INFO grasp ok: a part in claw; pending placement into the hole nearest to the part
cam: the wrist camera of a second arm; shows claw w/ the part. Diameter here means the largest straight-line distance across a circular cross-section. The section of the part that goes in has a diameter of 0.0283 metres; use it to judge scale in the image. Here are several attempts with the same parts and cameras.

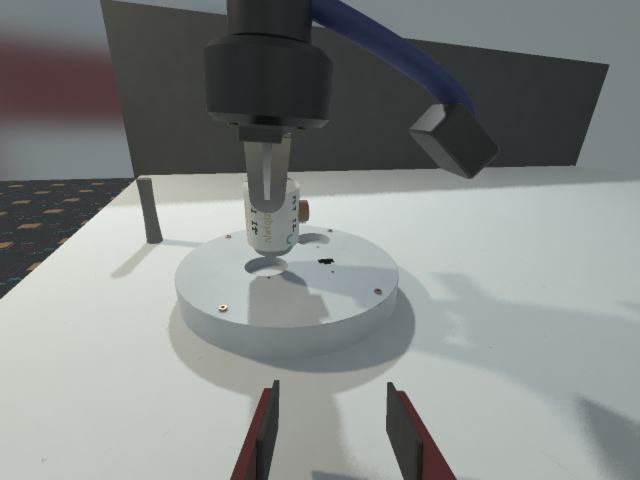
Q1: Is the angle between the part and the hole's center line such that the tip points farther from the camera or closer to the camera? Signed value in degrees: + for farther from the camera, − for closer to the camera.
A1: 7.3
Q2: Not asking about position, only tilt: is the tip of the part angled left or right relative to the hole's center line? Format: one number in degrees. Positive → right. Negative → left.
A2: 0.3
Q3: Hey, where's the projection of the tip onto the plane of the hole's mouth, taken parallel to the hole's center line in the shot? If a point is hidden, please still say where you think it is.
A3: (273, 265)
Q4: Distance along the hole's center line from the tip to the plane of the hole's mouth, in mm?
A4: 15.0 mm

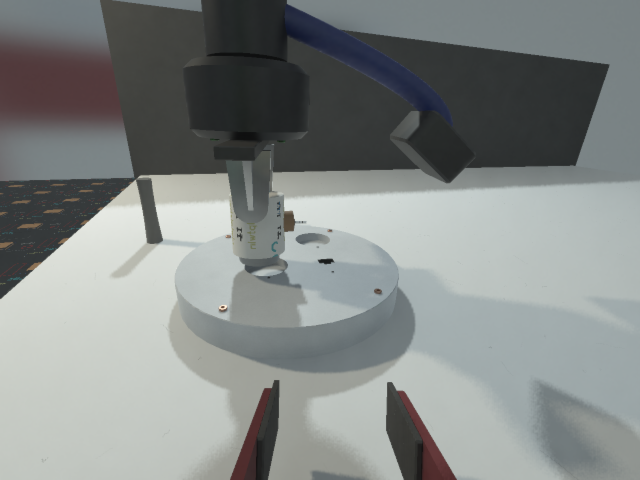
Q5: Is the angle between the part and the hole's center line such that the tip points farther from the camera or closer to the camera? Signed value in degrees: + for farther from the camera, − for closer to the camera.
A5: -4.9
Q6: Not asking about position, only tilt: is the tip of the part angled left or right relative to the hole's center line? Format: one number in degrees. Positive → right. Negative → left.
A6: -0.1
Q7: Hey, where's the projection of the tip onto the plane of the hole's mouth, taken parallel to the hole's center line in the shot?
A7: (260, 268)
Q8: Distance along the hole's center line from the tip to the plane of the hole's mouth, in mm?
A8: 6.9 mm

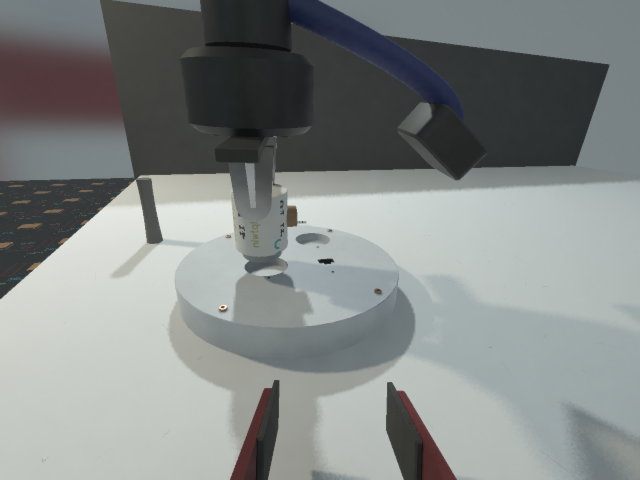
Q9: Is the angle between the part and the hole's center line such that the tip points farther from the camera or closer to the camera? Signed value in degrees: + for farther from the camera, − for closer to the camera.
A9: 3.6
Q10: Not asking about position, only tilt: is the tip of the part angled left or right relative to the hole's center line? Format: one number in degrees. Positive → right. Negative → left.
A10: 0.4
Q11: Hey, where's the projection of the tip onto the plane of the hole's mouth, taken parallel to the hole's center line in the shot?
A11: (263, 267)
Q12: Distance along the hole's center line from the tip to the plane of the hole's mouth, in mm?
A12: 11.2 mm
